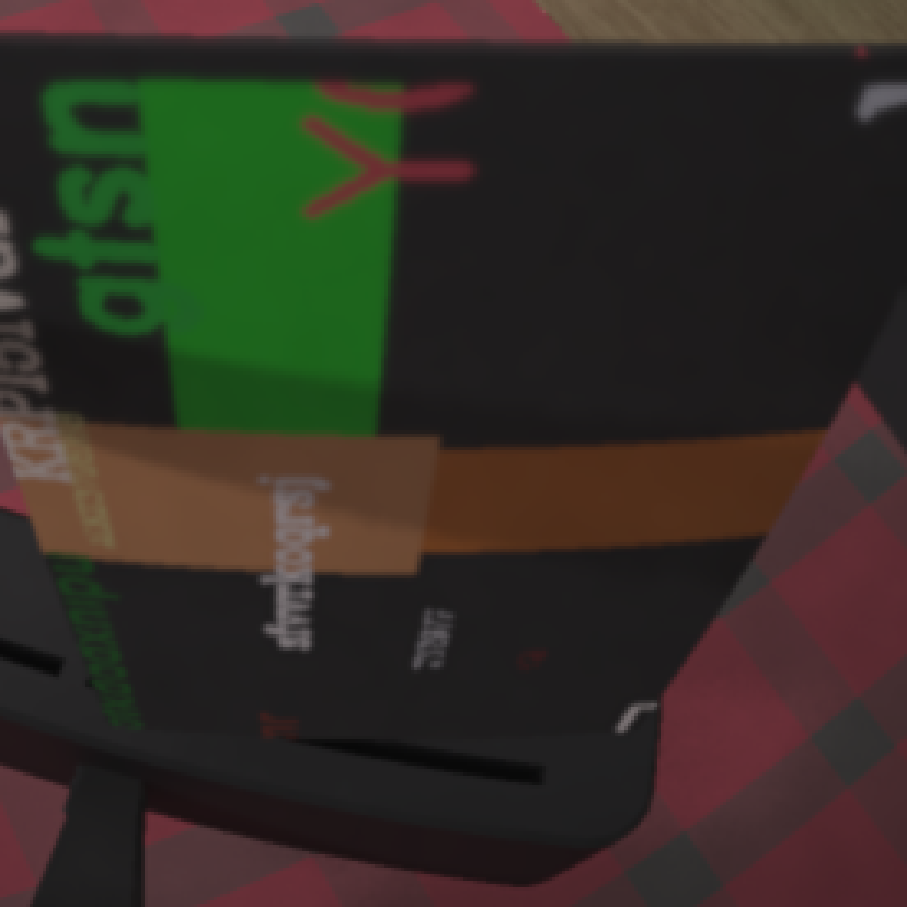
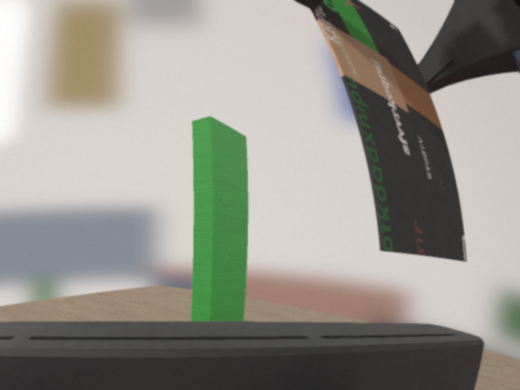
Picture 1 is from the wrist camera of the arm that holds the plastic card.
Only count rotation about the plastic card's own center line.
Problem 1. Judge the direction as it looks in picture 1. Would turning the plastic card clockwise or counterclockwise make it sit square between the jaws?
Counterclockwise
